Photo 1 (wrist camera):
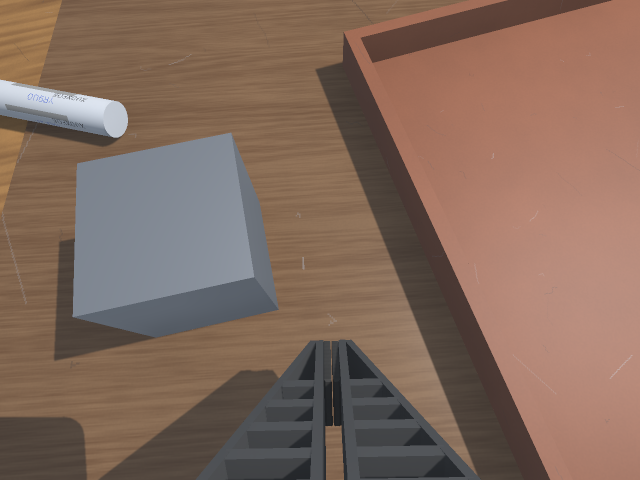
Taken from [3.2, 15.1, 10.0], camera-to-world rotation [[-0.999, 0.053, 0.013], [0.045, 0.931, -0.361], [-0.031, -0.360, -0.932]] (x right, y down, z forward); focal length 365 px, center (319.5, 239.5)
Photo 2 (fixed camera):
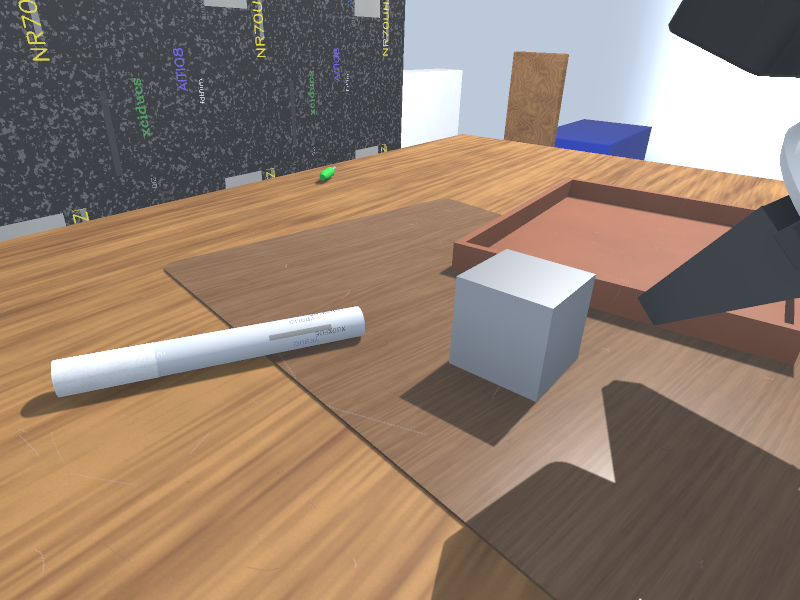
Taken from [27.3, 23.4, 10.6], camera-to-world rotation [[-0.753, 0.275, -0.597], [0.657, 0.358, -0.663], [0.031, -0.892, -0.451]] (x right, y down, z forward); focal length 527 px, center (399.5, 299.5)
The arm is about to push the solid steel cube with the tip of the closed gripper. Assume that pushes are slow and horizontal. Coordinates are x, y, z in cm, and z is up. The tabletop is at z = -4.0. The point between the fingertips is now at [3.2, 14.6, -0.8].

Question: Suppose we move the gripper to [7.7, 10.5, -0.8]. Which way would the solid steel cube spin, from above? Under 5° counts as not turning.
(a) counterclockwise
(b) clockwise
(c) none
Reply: a
